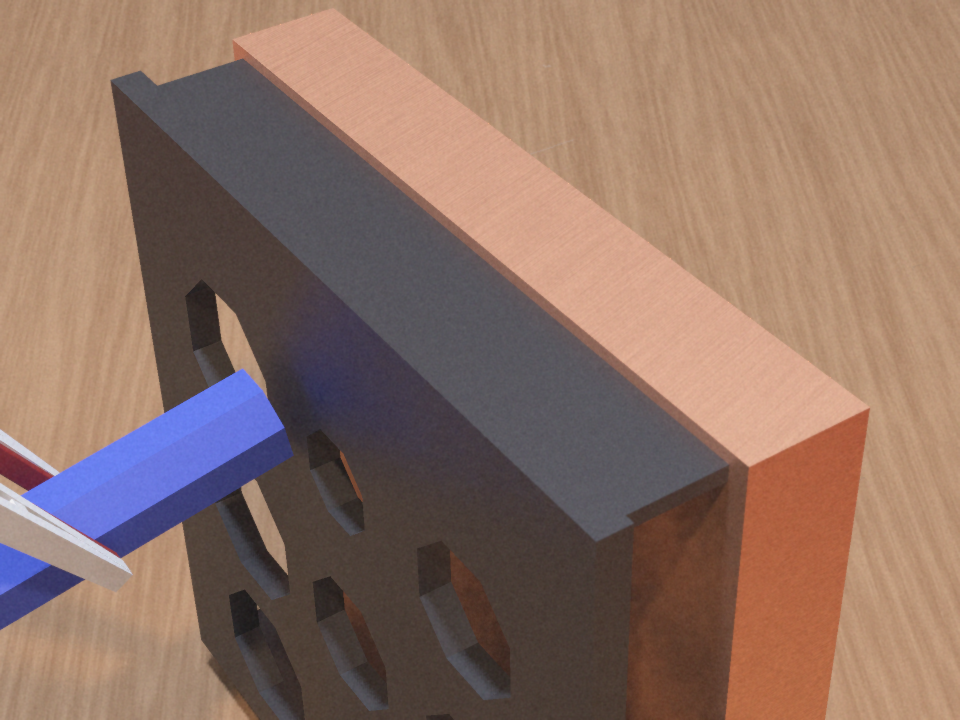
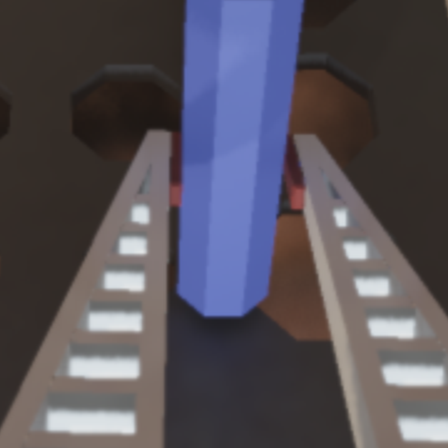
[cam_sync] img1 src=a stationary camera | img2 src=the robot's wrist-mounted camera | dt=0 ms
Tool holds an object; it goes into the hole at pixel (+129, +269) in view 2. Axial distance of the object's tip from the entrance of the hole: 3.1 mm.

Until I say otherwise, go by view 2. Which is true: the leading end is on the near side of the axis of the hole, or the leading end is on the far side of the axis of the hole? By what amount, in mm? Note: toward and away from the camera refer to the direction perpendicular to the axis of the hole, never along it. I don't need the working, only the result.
Near side, 3.1 mm
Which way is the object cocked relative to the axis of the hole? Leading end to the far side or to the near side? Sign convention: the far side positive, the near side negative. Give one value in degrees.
-10.4
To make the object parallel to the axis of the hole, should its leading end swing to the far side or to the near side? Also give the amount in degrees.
Far side, 10.4 degrees
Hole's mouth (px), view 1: [335, 483]
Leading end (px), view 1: [264, 413]
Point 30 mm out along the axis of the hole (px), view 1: [173, 554]
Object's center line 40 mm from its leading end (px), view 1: [58, 533]
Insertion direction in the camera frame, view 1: [0.83, -0.35, 0.43]
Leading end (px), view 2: [222, 279]
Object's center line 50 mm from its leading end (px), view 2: [236, 94]
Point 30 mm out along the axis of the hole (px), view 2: [126, 191]
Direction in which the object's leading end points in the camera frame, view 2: [-0.01, 0.71, 0.71]
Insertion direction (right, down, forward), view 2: [-0.01, 0.57, 0.82]
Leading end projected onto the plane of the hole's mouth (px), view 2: [221, 287]
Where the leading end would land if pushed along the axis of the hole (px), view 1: [280, 407]
